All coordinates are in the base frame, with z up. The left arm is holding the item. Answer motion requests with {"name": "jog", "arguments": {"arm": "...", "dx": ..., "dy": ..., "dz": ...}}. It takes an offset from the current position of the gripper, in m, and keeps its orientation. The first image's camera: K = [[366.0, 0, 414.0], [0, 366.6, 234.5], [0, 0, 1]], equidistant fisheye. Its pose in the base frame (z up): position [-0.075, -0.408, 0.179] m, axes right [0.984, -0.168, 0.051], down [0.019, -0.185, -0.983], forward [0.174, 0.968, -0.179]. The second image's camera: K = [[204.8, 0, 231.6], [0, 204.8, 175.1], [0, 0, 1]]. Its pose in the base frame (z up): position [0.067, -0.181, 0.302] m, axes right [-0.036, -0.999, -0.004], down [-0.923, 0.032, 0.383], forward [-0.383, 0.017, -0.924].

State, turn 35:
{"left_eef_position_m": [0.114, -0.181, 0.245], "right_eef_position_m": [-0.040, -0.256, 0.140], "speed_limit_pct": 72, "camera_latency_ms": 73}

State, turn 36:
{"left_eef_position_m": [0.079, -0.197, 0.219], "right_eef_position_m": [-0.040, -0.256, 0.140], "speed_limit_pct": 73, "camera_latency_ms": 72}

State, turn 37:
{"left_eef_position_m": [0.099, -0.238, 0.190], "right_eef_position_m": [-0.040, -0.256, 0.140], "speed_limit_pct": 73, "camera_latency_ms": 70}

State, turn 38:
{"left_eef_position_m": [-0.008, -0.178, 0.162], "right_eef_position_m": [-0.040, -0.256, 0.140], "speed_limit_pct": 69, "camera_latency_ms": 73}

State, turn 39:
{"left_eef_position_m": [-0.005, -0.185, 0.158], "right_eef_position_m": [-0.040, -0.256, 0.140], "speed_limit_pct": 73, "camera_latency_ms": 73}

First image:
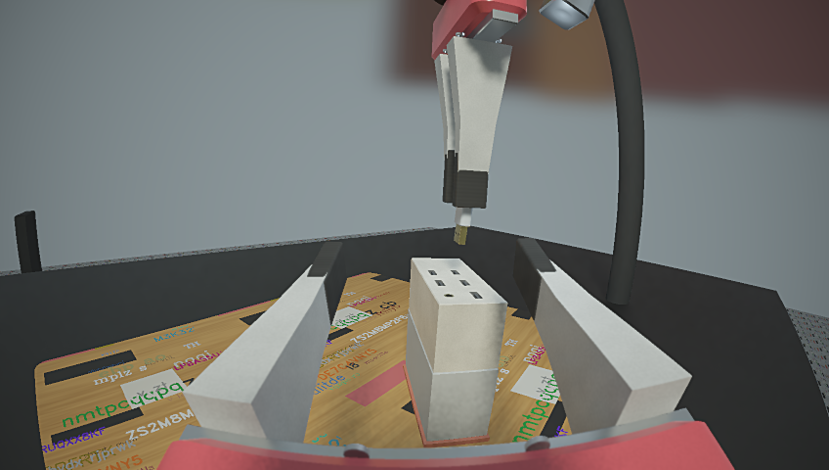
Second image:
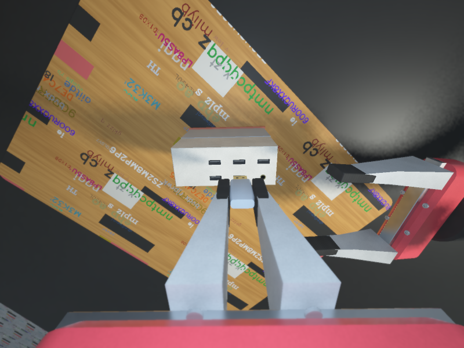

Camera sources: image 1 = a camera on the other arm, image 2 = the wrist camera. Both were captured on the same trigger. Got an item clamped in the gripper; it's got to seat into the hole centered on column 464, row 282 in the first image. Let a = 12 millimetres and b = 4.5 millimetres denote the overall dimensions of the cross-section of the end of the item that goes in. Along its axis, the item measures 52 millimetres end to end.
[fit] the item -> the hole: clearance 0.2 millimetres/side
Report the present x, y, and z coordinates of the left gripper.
[-0.005, -0.185, 0.158]
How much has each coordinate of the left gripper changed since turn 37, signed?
[-0.104, 0.053, -0.032]
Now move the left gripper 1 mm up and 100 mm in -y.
{"name": "jog", "arguments": {"arm": "left", "dx": 0.000, "dy": -0.100, "dz": 0.001}}
